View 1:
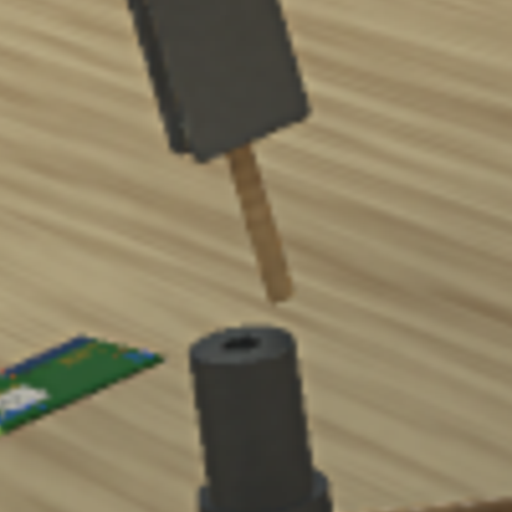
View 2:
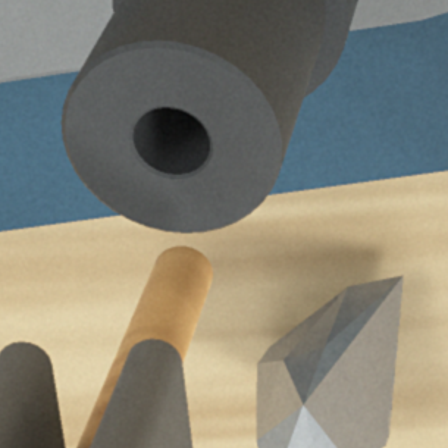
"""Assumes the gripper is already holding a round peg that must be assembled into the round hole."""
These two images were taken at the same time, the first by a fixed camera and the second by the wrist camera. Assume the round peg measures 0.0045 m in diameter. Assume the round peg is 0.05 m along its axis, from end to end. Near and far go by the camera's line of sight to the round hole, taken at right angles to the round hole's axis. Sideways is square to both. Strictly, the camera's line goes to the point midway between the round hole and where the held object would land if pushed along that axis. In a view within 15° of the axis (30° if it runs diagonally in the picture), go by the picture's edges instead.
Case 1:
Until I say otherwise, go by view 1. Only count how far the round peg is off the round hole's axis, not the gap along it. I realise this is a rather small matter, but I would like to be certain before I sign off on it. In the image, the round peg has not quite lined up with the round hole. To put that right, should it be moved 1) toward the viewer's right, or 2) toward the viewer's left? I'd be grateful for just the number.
2
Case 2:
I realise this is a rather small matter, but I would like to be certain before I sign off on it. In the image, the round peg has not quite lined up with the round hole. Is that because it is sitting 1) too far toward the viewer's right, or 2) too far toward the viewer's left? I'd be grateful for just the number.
1
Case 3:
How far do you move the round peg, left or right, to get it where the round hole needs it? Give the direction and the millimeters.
7.3 mm left
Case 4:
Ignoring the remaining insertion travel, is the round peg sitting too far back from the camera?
Yes.
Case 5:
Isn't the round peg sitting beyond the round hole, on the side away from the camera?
Yes
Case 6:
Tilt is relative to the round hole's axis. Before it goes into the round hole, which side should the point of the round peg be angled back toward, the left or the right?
It should be angled back toward the left.
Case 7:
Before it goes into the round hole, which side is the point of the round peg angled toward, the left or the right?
It's angled toward the right.
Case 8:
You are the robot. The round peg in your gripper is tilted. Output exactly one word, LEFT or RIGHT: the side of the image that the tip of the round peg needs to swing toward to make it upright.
LEFT
